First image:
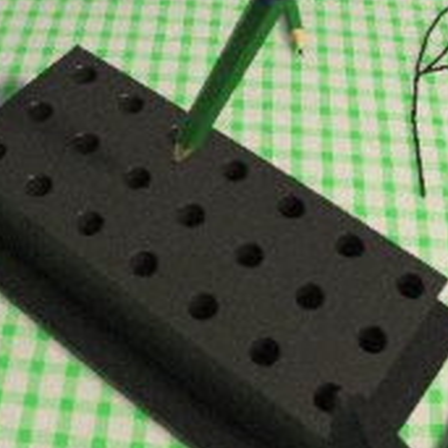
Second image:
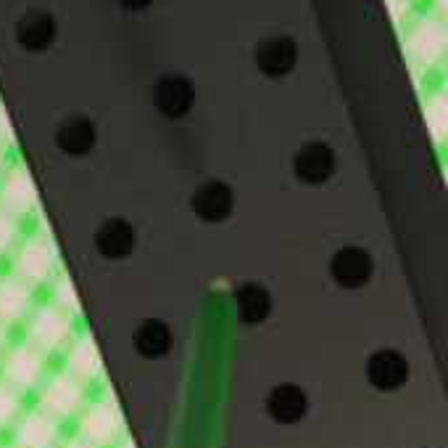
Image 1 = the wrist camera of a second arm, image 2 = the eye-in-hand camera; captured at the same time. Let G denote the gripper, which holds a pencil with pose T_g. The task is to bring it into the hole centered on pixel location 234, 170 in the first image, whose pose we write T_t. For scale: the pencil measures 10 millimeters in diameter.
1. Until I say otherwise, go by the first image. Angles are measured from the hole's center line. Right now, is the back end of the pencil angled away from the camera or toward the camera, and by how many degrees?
Toward the camera, 10 degrees
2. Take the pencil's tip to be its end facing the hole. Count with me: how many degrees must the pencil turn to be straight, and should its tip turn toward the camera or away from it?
10 degrees, toward the camera.
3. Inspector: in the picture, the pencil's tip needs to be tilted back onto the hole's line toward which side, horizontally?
Right
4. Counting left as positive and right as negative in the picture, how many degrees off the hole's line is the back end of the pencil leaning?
-15°
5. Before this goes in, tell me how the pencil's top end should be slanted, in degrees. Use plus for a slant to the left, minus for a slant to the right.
+15°
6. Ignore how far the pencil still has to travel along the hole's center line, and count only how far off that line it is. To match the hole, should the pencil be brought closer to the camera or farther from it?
Farther
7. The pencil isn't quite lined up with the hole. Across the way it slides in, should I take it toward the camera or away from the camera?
away
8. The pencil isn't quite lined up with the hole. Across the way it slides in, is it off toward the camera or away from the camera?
toward
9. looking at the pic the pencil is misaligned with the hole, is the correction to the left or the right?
to the right
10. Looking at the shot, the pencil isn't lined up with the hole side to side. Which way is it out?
Left
